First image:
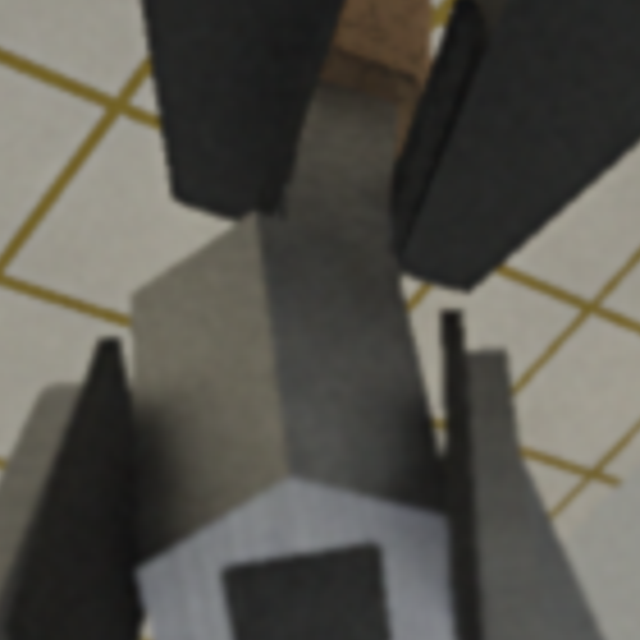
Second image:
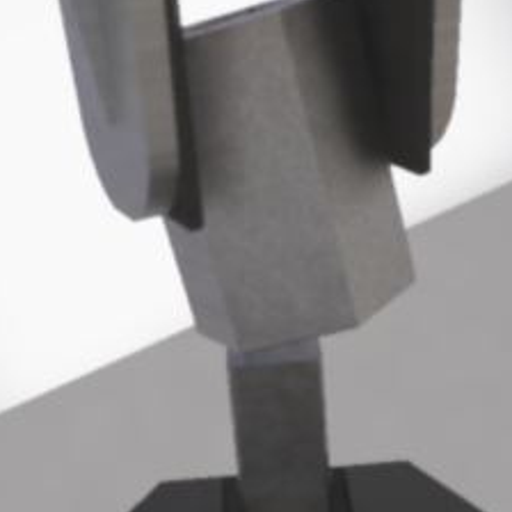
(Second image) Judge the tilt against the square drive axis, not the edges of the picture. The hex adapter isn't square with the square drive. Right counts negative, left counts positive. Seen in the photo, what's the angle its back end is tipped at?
11°
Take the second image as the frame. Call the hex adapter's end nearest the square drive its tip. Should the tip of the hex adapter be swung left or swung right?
It should be swung left.
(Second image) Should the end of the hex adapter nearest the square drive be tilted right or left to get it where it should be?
left
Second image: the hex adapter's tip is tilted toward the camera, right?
yes
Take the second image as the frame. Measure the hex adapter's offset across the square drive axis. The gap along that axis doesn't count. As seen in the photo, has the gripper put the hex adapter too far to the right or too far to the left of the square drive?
It has put it too far to the right.
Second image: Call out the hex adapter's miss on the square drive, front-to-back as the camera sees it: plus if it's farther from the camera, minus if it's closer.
-2.1 mm
